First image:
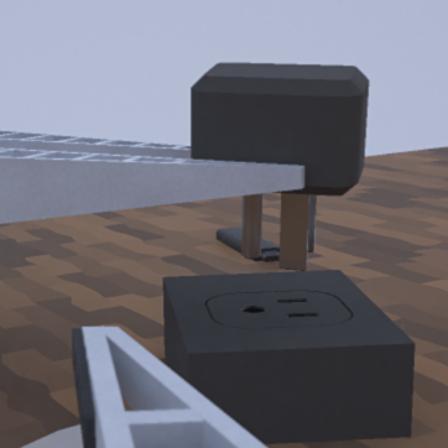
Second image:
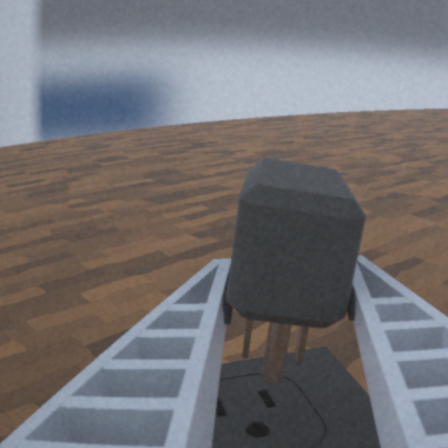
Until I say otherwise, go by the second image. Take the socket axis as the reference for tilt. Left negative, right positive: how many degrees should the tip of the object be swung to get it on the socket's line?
7°
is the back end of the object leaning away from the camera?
yes
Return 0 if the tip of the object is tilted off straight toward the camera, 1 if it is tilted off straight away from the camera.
0
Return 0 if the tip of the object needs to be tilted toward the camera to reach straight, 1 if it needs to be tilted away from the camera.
1
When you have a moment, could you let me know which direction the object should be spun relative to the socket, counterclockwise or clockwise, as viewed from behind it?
Counterclockwise
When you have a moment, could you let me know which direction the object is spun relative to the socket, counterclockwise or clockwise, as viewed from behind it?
Clockwise
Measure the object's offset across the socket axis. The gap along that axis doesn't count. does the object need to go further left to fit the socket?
yes
